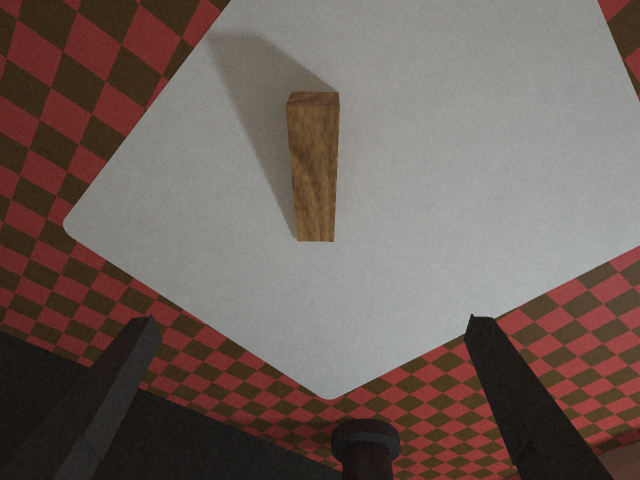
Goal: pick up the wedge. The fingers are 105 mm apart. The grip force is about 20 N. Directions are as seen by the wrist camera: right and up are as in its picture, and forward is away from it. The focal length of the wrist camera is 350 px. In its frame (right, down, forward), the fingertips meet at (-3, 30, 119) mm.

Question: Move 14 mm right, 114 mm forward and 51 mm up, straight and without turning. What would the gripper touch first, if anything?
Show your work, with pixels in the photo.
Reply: Path of the gripper's tip: (310, 327) to (336, 207)
Height above the table: 159 mm to 35 mm
Nothing is in the way.
Answer: Nothing

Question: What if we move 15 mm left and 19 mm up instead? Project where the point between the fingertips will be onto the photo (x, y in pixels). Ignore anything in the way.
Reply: (264, 271)

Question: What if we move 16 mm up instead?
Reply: (310, 278)

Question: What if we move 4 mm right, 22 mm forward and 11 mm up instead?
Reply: (322, 286)

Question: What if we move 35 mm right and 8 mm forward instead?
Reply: (405, 321)

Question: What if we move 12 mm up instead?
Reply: (310, 291)

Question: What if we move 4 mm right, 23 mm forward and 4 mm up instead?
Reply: (322, 302)

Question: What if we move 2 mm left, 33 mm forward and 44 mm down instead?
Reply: (307, 410)

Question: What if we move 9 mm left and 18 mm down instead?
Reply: (282, 379)
